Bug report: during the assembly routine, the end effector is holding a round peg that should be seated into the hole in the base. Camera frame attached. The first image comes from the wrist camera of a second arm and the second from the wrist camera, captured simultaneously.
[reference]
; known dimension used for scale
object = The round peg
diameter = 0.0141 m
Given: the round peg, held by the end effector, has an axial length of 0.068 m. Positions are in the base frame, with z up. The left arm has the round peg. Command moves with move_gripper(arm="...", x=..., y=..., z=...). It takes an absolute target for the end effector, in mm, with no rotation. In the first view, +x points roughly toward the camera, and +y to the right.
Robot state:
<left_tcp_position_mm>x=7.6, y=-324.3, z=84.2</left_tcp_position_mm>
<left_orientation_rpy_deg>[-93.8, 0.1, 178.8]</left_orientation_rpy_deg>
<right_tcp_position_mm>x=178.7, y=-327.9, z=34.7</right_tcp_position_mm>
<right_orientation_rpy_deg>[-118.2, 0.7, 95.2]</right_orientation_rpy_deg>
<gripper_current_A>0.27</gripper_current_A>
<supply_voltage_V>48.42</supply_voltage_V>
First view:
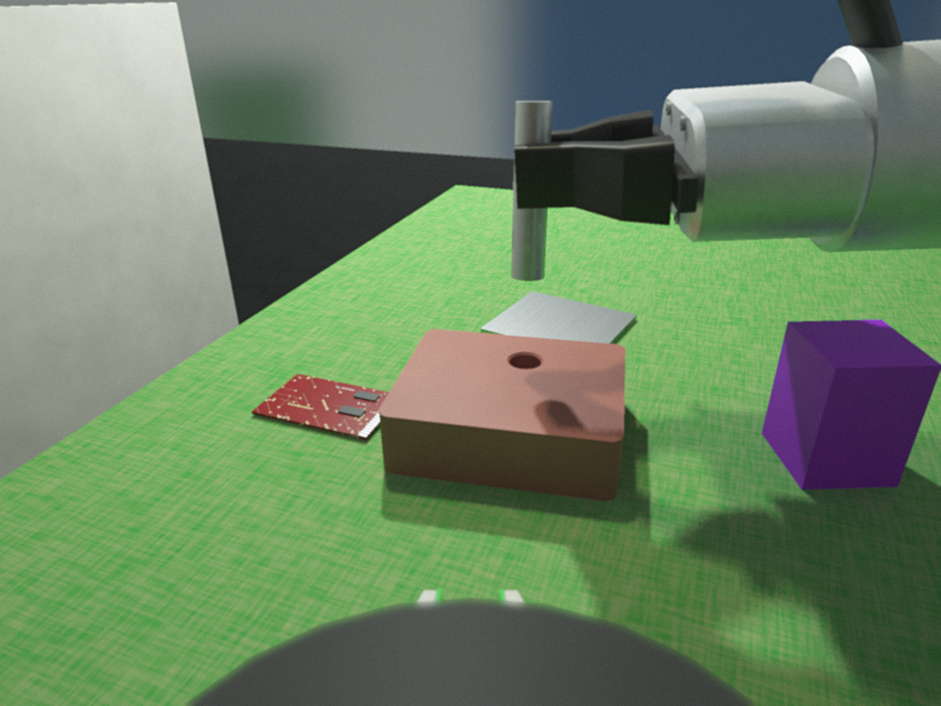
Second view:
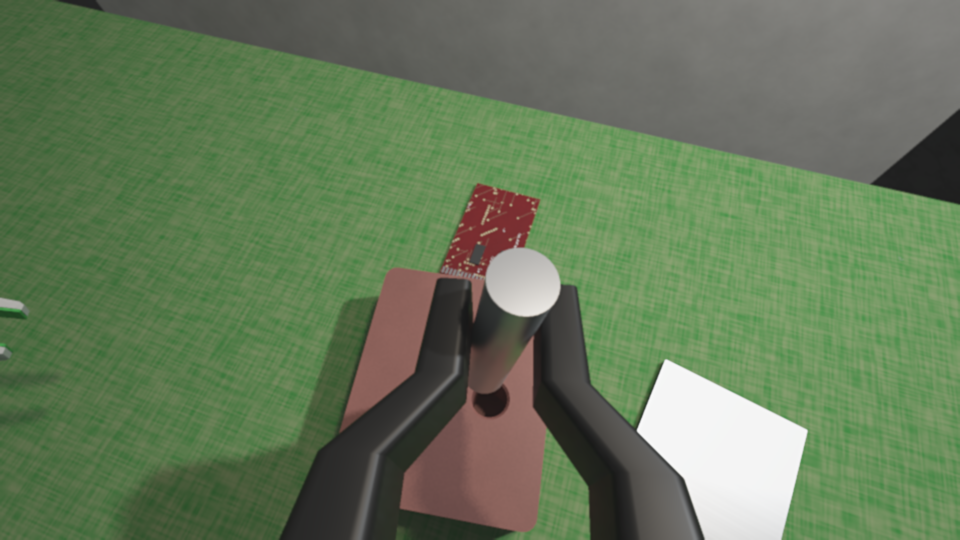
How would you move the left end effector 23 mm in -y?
move_gripper(arm="left", x=7.6, y=-347.3, z=84.2)
